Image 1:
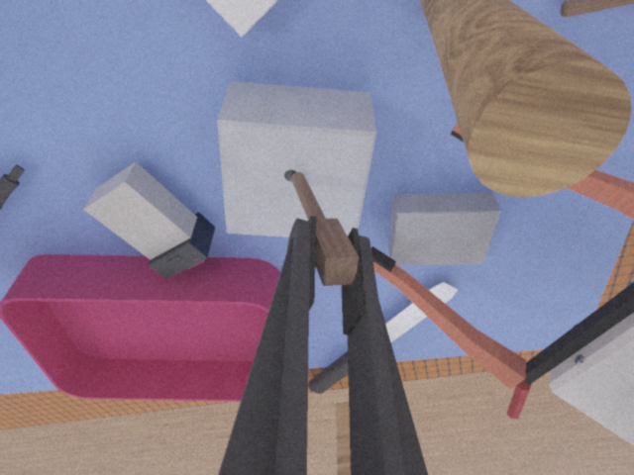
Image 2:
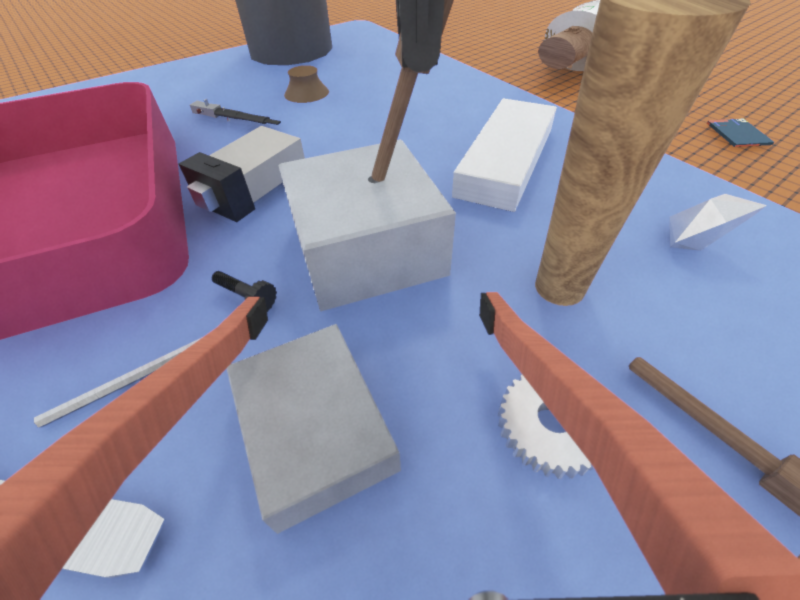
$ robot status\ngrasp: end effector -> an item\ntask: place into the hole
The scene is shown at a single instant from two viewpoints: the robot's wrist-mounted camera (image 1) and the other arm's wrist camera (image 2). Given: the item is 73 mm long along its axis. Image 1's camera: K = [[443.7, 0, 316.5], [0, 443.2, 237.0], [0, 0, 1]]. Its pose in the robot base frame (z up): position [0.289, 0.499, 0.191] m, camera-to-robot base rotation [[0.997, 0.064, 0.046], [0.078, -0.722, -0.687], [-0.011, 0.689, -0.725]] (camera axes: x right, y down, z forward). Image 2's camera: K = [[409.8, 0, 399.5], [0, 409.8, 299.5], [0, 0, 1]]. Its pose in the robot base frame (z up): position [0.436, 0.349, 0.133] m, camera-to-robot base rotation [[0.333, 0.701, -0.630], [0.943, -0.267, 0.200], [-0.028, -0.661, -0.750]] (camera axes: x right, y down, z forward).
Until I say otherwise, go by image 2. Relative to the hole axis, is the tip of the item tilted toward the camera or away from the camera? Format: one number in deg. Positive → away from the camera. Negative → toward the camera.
7
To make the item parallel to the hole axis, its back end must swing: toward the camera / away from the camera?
Away
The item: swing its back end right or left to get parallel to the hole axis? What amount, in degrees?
17° left
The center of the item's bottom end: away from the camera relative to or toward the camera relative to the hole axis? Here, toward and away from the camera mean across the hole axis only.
Toward
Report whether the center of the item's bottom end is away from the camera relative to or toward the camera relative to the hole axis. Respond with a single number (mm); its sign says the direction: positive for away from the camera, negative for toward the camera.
-2.6
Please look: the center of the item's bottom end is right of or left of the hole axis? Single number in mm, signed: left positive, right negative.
-1.2
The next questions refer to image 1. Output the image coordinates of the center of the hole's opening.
(291, 175)
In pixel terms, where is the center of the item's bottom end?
(298, 178)
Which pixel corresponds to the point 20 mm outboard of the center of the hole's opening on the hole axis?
(288, 205)
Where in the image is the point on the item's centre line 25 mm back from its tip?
(309, 202)
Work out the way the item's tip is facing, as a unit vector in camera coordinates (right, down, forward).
[-0.20, -0.48, 0.85]
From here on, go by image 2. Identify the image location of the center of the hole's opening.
(374, 179)
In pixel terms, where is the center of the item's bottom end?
(377, 178)
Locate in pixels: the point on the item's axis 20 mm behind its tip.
(390, 137)
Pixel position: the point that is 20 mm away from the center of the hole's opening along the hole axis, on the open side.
(371, 134)
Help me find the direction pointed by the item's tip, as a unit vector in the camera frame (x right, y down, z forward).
[-0.28, 0.56, 0.78]
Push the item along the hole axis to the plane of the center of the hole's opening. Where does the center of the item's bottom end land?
(378, 182)
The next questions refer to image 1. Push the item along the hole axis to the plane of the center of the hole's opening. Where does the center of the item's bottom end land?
(298, 175)
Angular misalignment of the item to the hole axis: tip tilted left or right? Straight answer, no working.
Left
